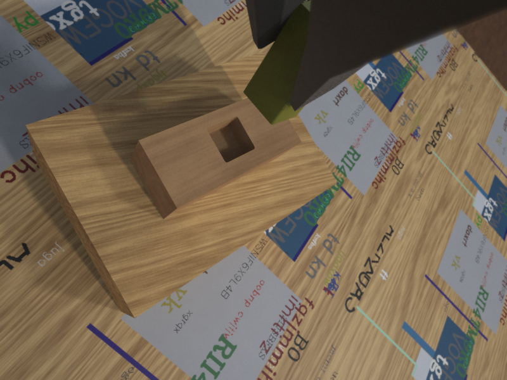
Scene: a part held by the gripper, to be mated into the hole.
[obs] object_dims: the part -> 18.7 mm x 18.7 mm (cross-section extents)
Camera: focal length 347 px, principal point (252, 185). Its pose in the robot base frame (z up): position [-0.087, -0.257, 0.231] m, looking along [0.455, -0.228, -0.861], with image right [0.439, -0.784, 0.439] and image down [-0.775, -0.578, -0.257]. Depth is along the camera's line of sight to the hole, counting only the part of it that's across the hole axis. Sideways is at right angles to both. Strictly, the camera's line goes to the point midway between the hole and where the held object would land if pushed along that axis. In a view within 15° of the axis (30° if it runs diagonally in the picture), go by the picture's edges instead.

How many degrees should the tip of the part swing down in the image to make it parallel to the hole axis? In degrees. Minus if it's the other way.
-9
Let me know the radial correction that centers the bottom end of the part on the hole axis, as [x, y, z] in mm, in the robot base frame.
[-3.2, 1.5, 0.0]
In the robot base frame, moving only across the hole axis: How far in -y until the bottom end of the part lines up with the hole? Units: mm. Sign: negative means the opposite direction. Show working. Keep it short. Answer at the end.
Move down in the image ≈ -0.8 mm, along [-0.20, -0.98, 0.00]
Move away from the camera ≈ -3.4 mm, along [0.98, -0.20, 0.00]
y: -0.8 × -0.98 + -3.4 × -0.2 = 1.5 mm
So: -1.5
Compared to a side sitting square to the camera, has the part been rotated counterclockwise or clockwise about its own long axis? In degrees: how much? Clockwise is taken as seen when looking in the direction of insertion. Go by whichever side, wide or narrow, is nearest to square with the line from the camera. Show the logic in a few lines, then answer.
Across its tip, its midline runs from (256, 88) to (284, 120)
Square to the camera, that would run from (252, 90) to (288, 117)
So it's rolled about 22° clockwise
So: clockwise, 22 degrees
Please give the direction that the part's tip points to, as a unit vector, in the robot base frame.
[-0.33, -0.10, -0.94]
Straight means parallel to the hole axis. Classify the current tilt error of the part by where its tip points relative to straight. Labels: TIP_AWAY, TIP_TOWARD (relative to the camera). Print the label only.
TIP_TOWARD
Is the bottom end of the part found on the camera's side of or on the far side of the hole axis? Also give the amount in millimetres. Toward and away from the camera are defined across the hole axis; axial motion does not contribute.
far side, 3.4 mm
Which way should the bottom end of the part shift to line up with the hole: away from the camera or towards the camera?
towards
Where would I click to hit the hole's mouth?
(231, 138)
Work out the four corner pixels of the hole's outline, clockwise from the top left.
(206, 128), (236, 115), (255, 148), (225, 163)
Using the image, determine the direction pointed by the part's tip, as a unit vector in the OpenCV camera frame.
[-0.48, 0.55, 0.68]
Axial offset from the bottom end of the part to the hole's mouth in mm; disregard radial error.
35.1 mm
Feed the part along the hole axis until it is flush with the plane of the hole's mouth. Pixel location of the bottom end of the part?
(236, 136)
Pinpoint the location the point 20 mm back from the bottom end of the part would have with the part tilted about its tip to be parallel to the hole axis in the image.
(297, 79)
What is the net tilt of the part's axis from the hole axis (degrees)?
20 degrees
